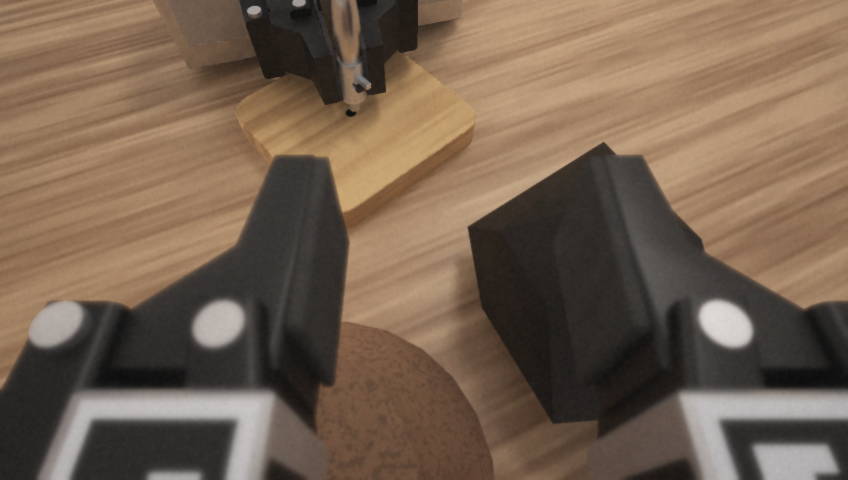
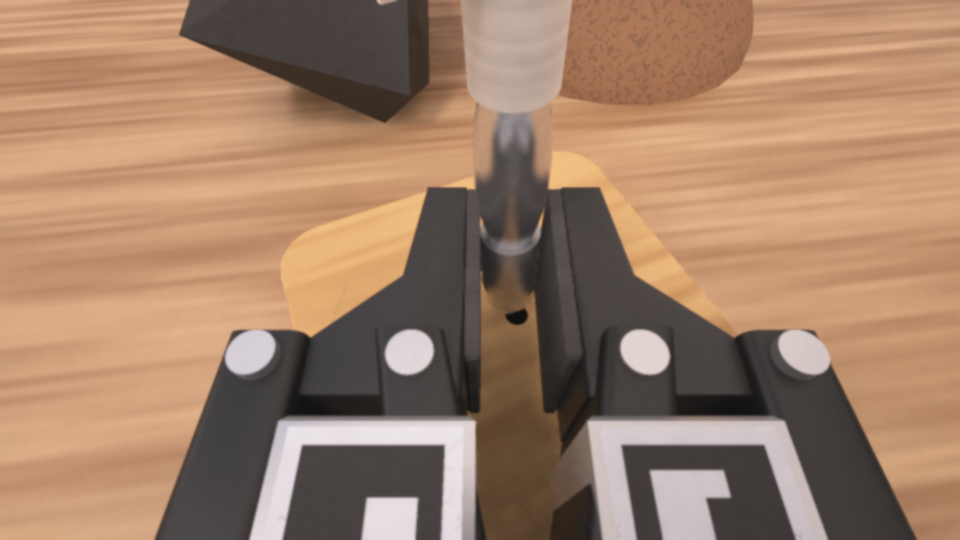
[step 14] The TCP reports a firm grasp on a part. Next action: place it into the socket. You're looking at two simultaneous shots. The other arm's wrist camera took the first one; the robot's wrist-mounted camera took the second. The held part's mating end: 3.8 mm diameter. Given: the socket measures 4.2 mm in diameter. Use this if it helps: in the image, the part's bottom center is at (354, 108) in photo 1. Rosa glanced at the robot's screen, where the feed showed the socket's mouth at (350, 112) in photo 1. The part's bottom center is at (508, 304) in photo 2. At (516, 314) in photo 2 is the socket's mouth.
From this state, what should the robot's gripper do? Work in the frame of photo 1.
Tilt the part's top 2° left, pivoting on its bottom. Shift the part 1.7 mm left and 0.6 mm away from the camera. Then push it straight in.
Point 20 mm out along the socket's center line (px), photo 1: (343, 70)
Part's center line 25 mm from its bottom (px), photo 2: (510, 215)
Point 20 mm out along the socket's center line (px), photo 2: (526, 250)
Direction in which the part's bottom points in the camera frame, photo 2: [0.04, 0.53, 0.85]
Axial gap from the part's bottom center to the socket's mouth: 2.6 mm
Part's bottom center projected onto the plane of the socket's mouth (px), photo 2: (507, 311)
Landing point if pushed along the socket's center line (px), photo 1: (355, 113)
